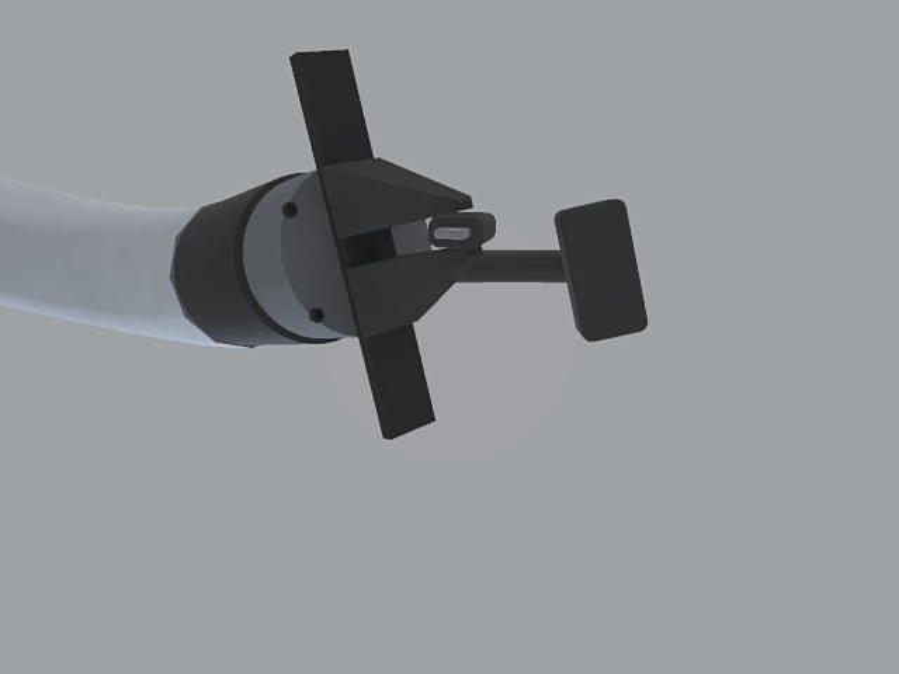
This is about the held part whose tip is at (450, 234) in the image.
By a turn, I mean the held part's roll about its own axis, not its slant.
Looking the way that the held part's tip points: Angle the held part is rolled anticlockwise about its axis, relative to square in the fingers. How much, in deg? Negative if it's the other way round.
14

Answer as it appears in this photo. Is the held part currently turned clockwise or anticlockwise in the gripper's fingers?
clockwise

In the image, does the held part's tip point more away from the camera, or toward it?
toward

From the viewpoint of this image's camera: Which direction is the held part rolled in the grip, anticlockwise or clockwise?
clockwise
